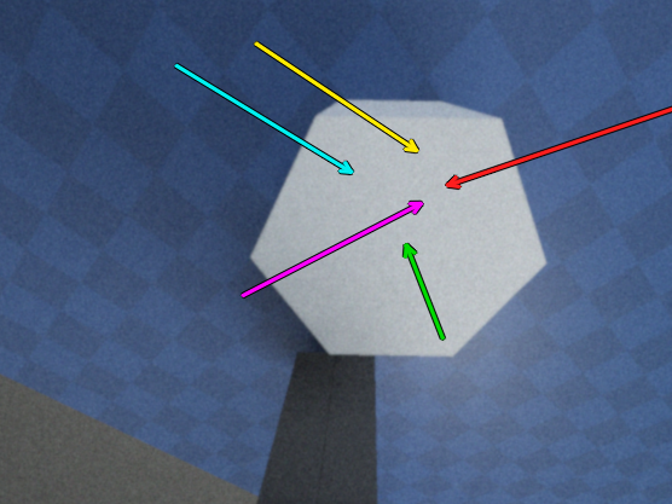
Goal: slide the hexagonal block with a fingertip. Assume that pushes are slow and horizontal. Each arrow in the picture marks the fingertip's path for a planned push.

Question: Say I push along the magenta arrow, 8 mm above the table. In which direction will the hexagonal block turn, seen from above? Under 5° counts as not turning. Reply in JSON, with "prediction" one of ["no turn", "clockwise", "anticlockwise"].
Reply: {"prediction": "anticlockwise"}
